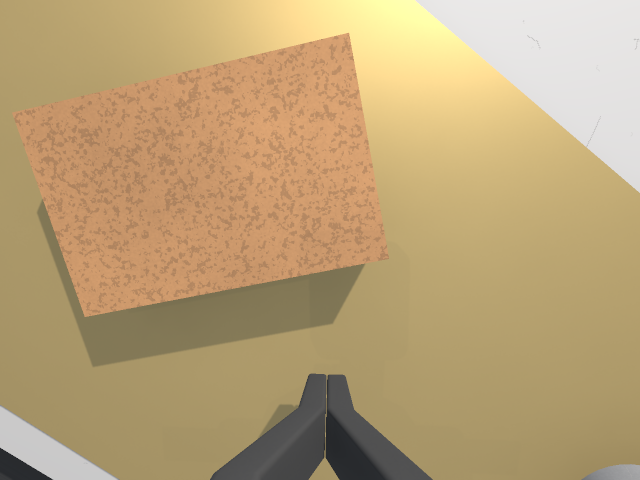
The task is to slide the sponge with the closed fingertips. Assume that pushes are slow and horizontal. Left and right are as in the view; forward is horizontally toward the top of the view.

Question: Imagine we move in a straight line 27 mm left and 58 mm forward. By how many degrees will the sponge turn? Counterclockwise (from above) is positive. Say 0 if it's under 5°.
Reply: 0
